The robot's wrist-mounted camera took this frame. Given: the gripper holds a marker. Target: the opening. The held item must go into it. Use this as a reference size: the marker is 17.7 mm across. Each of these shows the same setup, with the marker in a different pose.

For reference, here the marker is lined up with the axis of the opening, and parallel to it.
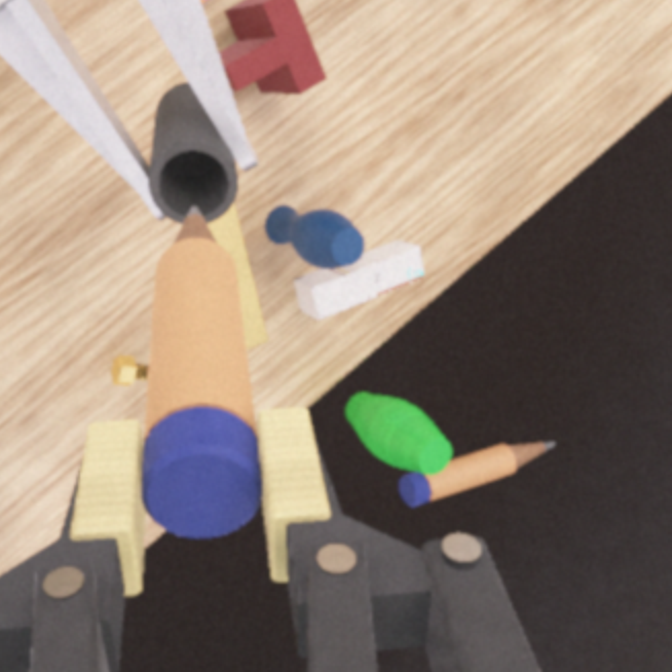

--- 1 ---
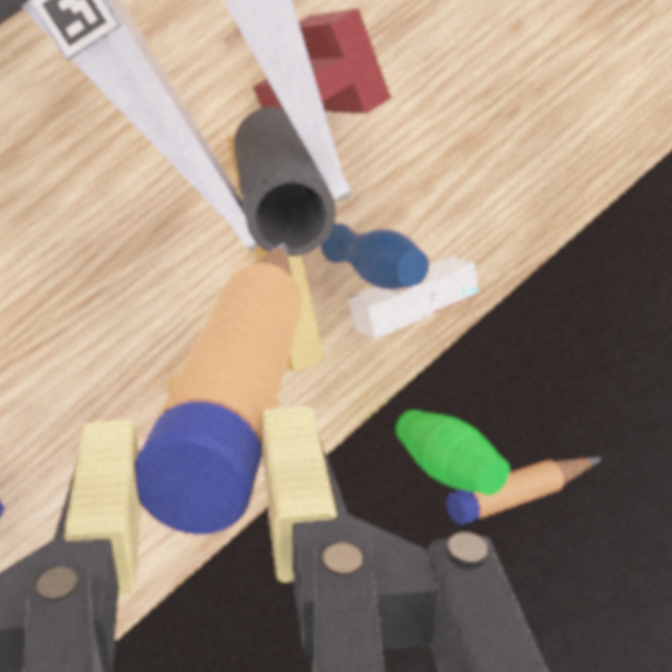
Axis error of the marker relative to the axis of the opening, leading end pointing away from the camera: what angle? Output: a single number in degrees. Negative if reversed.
9
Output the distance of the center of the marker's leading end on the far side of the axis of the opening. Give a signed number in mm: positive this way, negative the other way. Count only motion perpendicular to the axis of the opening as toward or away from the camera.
3
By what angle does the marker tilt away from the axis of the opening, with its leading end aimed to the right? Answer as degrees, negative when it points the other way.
11
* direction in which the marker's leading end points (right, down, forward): [0.14, -0.41, 0.90]

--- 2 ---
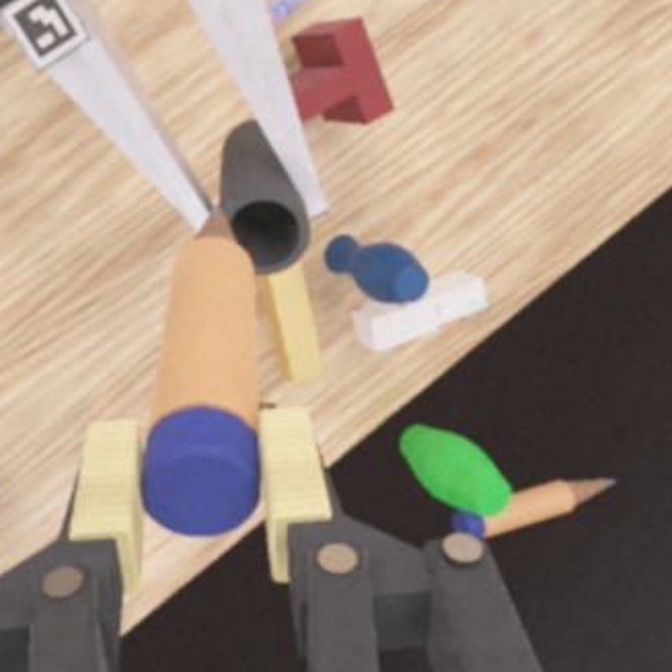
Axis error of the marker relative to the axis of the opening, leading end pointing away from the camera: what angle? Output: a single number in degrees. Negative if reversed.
0
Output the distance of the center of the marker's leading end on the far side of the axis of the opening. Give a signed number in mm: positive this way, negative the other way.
-8
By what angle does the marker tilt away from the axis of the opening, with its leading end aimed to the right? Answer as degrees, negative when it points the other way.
0
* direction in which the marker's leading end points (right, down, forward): [-0.03, -0.51, 0.86]
